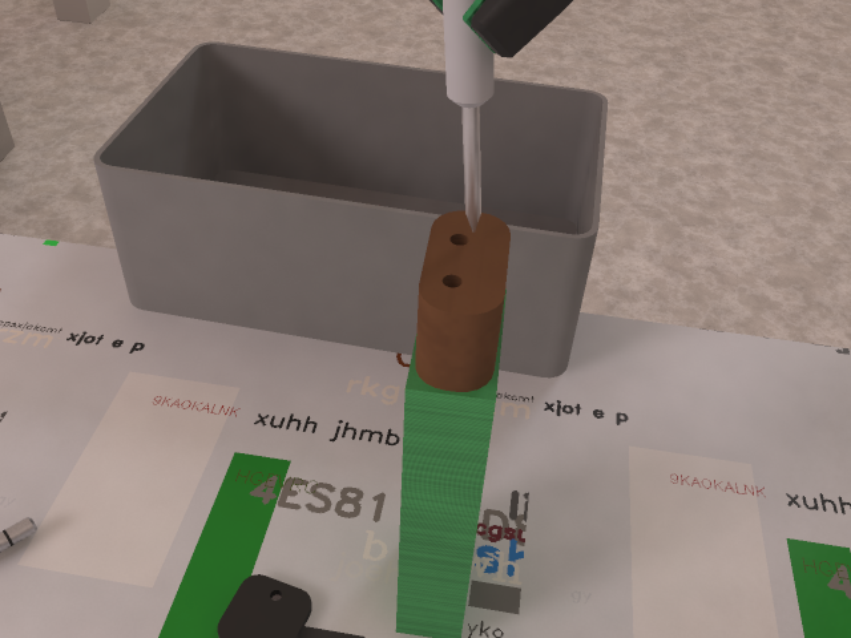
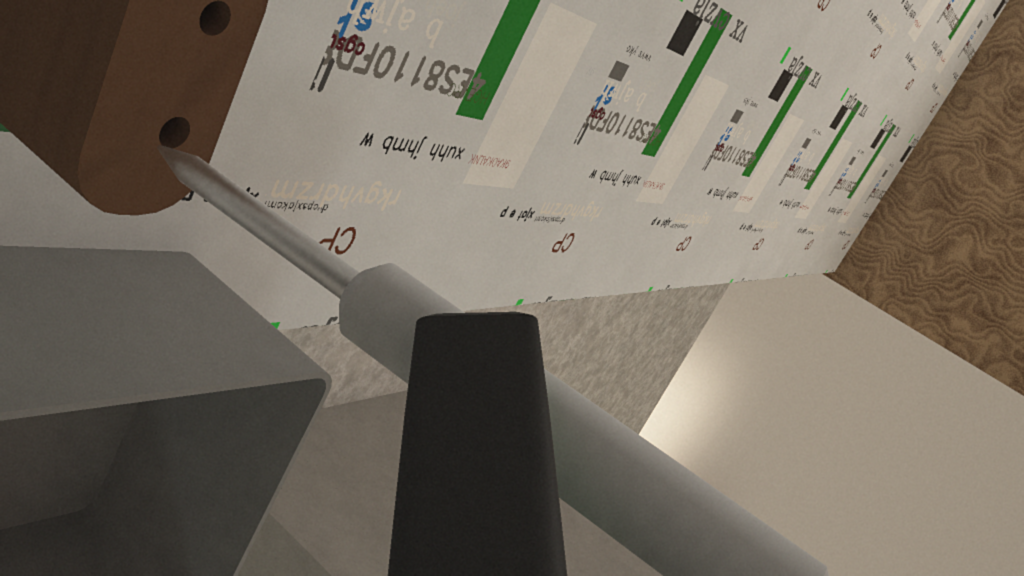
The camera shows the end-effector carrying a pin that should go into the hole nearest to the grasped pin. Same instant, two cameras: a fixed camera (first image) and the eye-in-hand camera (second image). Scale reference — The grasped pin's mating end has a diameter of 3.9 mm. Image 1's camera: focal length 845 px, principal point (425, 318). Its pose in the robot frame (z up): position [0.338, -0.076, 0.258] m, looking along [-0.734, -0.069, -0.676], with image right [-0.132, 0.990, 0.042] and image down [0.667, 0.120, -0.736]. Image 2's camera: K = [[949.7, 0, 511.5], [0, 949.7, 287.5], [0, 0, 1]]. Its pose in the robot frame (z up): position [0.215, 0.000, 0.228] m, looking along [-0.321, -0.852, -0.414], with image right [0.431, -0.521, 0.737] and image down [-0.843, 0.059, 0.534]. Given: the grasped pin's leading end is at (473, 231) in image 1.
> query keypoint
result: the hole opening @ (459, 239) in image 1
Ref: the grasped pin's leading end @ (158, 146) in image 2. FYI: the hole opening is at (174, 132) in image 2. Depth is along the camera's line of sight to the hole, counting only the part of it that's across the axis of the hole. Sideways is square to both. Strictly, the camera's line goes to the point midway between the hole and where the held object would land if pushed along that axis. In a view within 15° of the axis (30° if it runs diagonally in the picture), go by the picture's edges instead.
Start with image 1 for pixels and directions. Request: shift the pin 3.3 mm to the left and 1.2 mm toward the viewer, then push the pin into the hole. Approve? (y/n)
No. Tilt the pin's back end 6° to the right, pivoting on its tip. Then make that move, and guide it straight in.
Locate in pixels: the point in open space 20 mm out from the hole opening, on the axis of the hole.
(465, 169)
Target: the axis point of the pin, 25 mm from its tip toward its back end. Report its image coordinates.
(471, 140)
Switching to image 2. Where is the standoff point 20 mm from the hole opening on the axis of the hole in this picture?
(271, 209)
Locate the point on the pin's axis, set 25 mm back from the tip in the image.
(298, 248)
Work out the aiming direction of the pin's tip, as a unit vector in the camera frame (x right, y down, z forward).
[-0.78, -0.53, 0.32]
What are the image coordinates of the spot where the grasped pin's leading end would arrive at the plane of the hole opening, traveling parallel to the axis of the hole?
(150, 140)
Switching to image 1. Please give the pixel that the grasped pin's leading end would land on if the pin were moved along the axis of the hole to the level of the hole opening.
(473, 237)
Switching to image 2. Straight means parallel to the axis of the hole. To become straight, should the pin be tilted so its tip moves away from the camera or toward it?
It should be tilted so its tip moves away from the camera.
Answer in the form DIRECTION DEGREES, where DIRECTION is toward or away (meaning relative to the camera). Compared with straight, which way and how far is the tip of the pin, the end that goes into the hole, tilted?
toward 5
